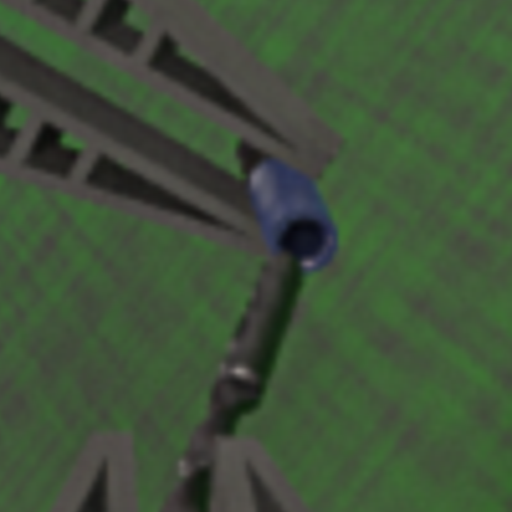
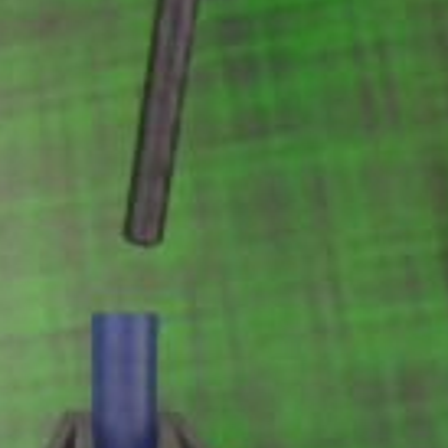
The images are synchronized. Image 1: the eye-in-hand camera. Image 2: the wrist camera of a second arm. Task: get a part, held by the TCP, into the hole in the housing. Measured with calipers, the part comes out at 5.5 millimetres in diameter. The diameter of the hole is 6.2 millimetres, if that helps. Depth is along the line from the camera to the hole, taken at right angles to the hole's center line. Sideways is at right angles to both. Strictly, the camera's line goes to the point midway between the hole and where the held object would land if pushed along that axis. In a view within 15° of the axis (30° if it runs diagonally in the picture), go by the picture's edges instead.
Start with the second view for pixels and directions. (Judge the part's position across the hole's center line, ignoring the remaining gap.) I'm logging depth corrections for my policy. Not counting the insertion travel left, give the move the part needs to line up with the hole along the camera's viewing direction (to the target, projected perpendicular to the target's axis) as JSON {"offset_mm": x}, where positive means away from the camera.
{"offset_mm": 3.2}
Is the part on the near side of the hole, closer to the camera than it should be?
Yes
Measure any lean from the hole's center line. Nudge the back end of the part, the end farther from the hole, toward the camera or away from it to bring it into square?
Away from it
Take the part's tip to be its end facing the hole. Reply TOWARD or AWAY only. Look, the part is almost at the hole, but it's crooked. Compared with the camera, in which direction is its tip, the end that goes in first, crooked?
AWAY
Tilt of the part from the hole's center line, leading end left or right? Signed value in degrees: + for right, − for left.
-8
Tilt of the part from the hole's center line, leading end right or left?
left
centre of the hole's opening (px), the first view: (303, 241)
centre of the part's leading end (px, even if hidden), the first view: (284, 272)
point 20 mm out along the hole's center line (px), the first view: (328, 303)
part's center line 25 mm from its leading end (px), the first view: (252, 354)
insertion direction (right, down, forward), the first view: [-0.06, -0.36, 0.93]
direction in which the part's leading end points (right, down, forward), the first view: [0.22, -0.34, 0.92]
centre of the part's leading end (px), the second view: (141, 242)
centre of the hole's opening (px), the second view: (125, 312)
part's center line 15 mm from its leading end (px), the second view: (158, 132)
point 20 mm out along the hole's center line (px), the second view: (126, 168)
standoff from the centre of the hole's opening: 9.7 mm
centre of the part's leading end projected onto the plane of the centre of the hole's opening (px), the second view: (141, 313)
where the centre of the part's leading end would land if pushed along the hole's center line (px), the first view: (273, 243)
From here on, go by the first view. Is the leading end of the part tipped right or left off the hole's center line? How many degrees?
15 degrees right
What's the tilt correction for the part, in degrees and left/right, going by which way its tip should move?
15° left
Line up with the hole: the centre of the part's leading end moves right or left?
right
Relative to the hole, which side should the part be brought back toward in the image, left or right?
Right
